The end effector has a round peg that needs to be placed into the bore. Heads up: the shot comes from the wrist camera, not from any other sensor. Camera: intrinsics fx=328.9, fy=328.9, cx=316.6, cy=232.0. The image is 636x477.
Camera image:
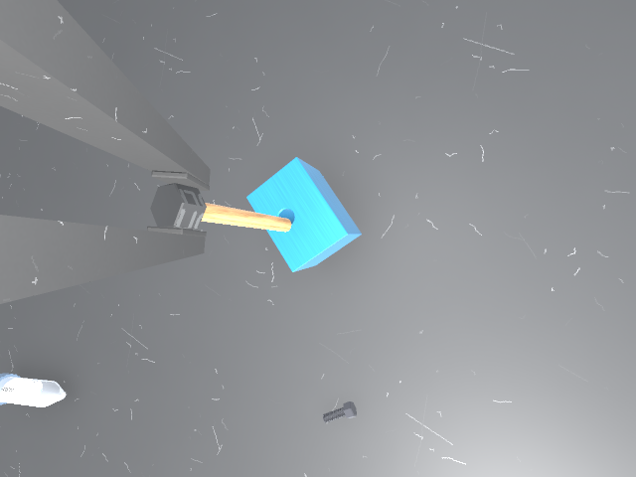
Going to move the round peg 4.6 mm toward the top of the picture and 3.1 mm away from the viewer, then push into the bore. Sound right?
No. Tilt the round peg's back end 2.7 deg toward the bottom of the picture and 10.8 deg toward the viewer, pivoting on its tip. Then make that move, and guide it straight in.
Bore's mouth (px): (286, 217)
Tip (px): (285, 225)
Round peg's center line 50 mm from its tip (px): (224, 215)
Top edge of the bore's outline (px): (286, 208)
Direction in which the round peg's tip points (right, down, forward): [0.47, 0.07, 0.88]
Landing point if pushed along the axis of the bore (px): (290, 225)
